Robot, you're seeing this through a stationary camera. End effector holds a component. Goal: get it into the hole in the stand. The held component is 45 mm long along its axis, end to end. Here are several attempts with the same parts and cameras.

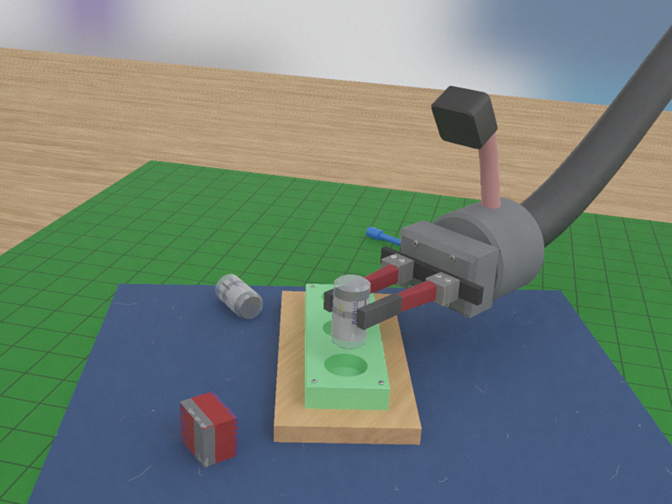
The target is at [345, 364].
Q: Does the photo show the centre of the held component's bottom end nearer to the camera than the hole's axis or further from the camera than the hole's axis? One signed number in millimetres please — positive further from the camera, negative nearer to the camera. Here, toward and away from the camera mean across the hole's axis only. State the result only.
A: 0.0
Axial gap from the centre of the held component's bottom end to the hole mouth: 18.0 mm

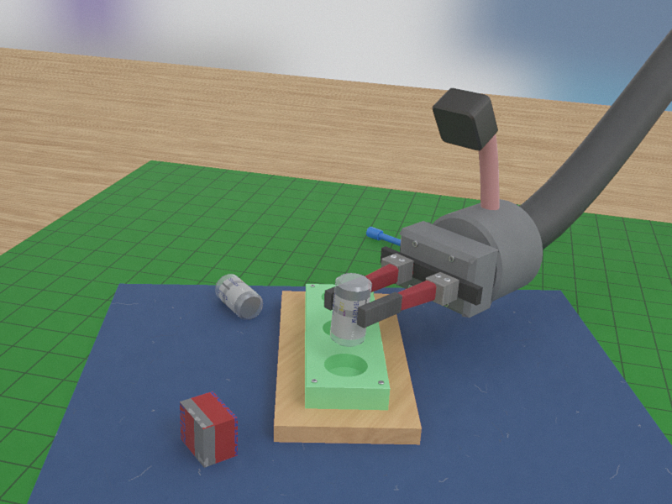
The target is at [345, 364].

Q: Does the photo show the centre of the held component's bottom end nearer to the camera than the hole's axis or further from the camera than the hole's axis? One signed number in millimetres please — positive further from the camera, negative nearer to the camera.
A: 6.0
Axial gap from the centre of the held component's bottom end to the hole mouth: 16.8 mm

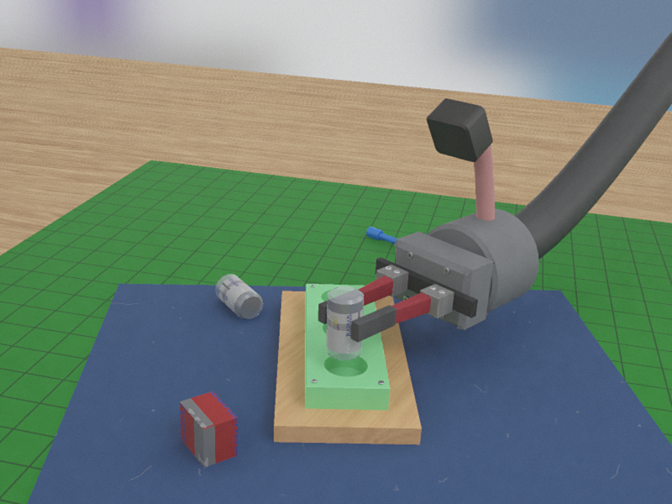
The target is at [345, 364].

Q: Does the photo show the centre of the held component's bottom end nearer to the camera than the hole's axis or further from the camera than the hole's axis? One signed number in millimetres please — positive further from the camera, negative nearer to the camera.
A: -1.7
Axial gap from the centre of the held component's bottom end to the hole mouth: 10.4 mm

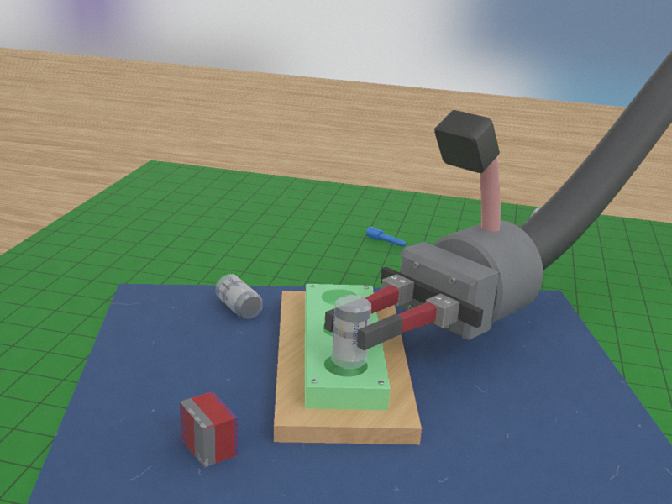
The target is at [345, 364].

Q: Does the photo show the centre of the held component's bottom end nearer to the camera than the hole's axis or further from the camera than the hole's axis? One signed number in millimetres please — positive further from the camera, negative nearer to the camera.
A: -2.2
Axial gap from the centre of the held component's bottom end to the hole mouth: 4.1 mm

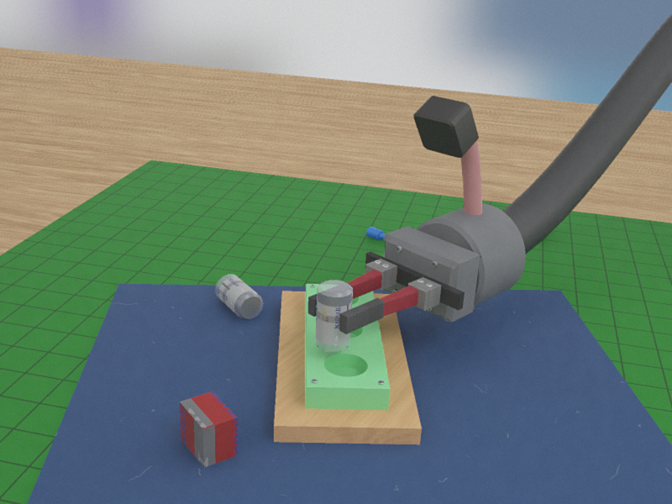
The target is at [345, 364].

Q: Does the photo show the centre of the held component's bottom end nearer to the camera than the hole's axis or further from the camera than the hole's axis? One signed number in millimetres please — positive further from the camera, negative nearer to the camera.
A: 11.4
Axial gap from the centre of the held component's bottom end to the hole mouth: 8.1 mm

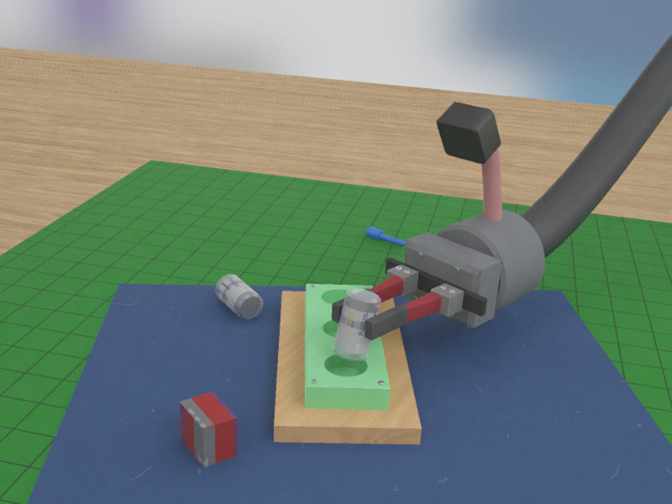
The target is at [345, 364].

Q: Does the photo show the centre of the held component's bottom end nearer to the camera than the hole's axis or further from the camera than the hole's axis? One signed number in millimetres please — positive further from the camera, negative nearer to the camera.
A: 4.8
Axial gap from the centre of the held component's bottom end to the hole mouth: 4.5 mm

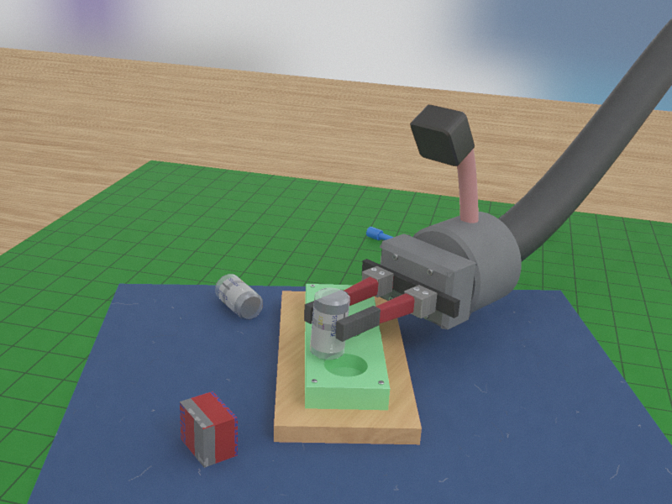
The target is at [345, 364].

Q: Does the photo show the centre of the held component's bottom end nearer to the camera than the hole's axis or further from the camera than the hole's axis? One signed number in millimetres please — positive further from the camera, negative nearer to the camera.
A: 11.5
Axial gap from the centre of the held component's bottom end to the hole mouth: 2.1 mm
